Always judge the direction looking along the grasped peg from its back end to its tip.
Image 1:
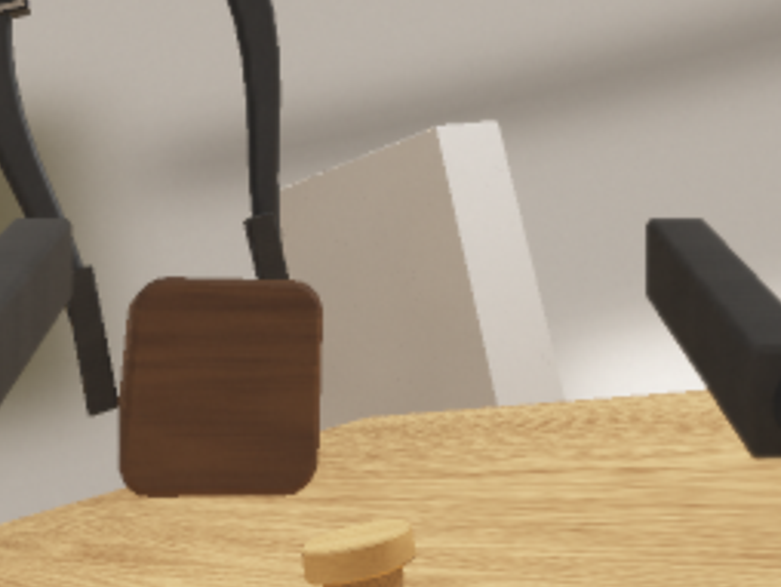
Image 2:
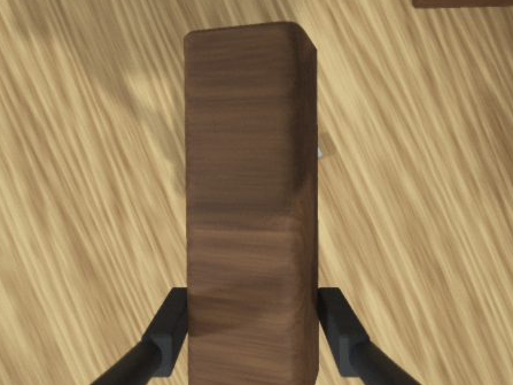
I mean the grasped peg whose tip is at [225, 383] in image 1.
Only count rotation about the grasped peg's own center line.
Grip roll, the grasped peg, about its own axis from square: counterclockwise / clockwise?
Counterclockwise
